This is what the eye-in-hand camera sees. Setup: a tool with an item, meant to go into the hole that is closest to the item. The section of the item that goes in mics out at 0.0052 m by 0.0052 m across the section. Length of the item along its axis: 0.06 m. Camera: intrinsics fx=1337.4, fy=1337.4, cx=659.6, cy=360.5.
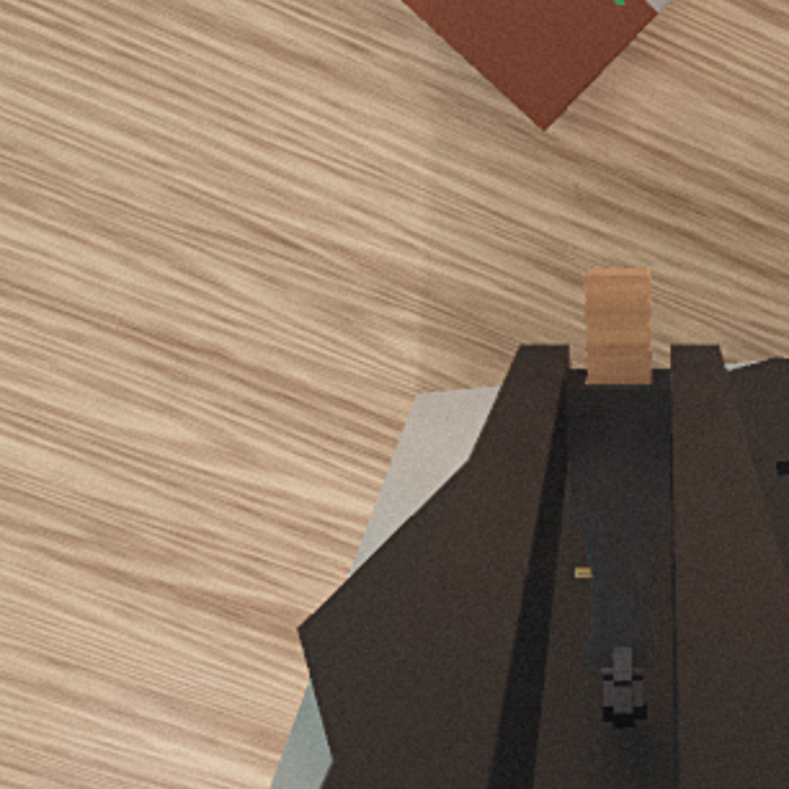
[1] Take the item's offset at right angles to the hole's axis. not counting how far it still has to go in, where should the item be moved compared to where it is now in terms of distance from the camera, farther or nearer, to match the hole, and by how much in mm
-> nearer, 1.3 mm

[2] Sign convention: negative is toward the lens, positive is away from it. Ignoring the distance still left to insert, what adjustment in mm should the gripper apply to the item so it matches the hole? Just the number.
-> -1.3

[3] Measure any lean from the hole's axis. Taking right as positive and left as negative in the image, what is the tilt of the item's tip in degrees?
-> -6°

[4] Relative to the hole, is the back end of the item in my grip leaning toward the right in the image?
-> Yes

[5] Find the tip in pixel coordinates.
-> (623, 700)

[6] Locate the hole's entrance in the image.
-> (624, 712)

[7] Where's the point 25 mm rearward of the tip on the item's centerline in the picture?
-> (621, 538)

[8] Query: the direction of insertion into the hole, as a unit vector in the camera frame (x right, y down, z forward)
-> [0.11, 0.90, 0.43]

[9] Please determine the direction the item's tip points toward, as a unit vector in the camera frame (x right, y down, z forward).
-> [0.00, 0.90, 0.43]

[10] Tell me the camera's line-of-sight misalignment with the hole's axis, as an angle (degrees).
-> 50

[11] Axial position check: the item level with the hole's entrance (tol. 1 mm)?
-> Yes

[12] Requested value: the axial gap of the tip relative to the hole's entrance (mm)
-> 0.9

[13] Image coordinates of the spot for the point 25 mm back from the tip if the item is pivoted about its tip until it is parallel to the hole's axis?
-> (599, 540)

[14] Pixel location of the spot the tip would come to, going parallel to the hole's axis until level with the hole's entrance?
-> (624, 705)

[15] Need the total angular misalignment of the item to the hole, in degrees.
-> 6
